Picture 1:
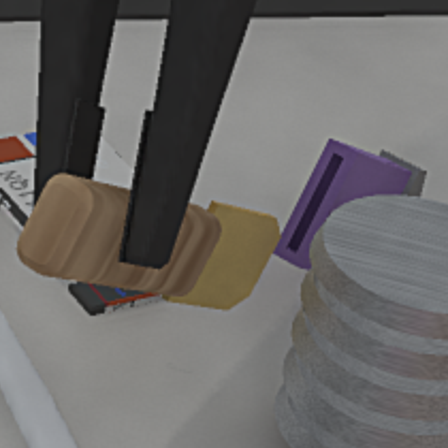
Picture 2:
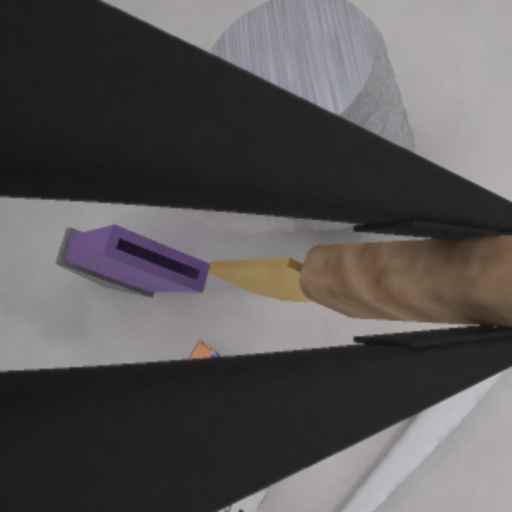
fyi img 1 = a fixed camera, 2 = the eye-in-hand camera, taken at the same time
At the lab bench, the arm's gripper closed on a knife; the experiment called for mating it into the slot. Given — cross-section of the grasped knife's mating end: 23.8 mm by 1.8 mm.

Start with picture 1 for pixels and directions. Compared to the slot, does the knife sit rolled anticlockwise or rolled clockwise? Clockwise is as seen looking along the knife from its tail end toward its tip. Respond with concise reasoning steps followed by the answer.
Across its tip, its midline runs from (248, 294) to (279, 236)
Matched to the slot, that would run from (249, 295) to (278, 235)
So it's rolled about 2° clockwise
=> Clockwise
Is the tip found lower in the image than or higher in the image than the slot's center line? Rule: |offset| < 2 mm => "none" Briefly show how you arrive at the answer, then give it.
Tip at (263, 265), slot at (315, 203)
Gap along the axis ≈ 9.5 mm
Pushed straight in, it lands at (280, 269)
Its miss has a component of 72.9 px toward the bottom of the picture
Scale that way ≈ 4.33 px/mm
Offset = 72.9 / 4.33 = 16.8 mm
=> Lower
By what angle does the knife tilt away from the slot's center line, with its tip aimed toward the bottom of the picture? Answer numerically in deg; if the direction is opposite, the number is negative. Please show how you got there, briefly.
Tip at (263, 265)
50 mm back along its center line: (165, 246)
If it were straight, that would be at (167, 243)
The difference has a component of 3.6 px toward the bottom of the picture
At about 4.77 px/mm, that's 3.6 / 4.77 = 0.8 mm
Its tail end leans asin(0.8 / 50) = 1° that way, so its tip points toward the top of the picture
=> -1
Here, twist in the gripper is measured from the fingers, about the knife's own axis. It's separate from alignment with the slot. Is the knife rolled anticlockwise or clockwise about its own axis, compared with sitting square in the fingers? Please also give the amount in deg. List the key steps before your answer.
Across its tip, its midline runs from (248, 294) to (279, 236)
Square in the fingers, that would run from (258, 298) to (269, 232)
So it's rolled about 20° clockwise
=> 20° clockwise
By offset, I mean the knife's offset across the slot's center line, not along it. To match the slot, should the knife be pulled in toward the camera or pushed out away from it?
Pulled in
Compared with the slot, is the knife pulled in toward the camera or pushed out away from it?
Pushed out
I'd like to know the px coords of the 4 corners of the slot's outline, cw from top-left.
(334, 152), (344, 157), (296, 253), (286, 248)
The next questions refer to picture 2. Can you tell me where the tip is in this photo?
(231, 281)
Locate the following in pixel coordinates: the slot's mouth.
(159, 259)
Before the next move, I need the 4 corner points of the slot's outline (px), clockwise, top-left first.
(119, 237), (200, 270), (197, 280), (116, 248)
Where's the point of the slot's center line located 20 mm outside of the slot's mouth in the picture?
(195, 256)
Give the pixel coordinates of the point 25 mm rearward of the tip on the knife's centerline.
(291, 282)
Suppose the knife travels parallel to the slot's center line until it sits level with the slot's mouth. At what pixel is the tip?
(213, 282)
